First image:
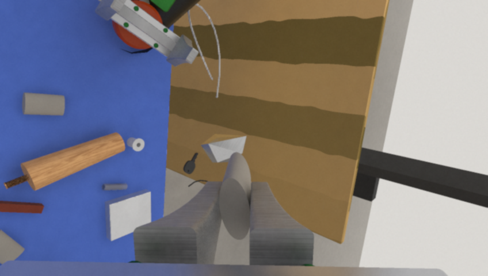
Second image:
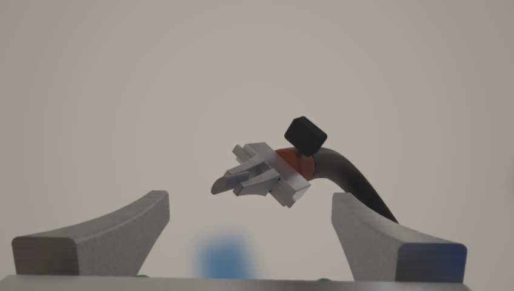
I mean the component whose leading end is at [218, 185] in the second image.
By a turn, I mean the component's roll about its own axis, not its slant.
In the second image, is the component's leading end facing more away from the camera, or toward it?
toward
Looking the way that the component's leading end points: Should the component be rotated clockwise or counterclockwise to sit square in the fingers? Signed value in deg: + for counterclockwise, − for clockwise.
-9
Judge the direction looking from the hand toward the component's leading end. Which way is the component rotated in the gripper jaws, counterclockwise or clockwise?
counterclockwise
